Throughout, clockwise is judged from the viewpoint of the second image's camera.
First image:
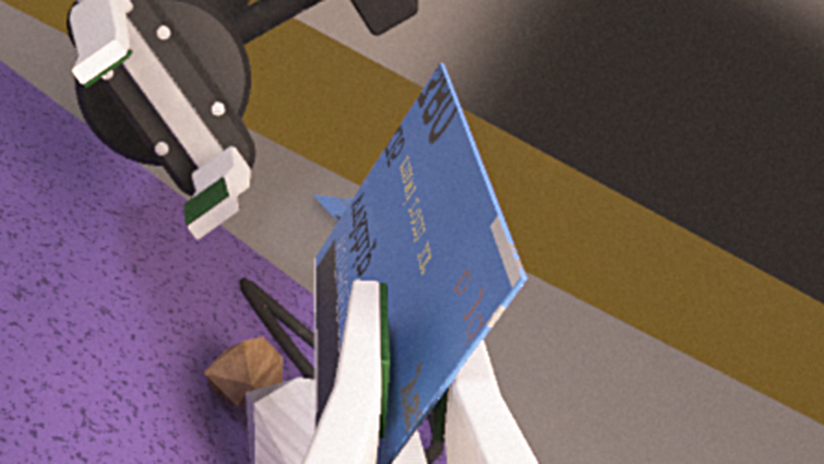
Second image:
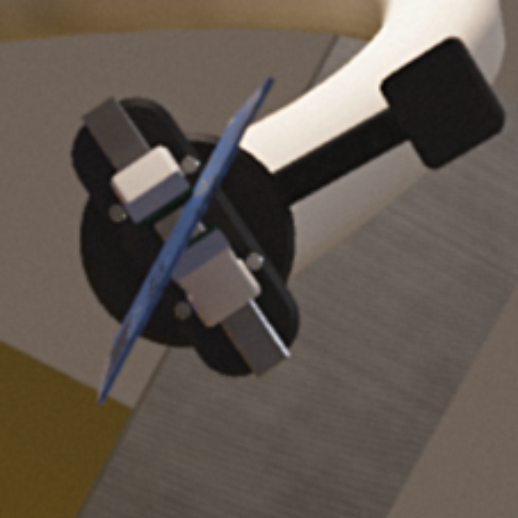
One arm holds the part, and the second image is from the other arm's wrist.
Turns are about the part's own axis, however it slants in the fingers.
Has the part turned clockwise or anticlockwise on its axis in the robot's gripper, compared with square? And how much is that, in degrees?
anticlockwise, 28 degrees

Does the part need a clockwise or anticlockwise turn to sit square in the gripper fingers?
clockwise
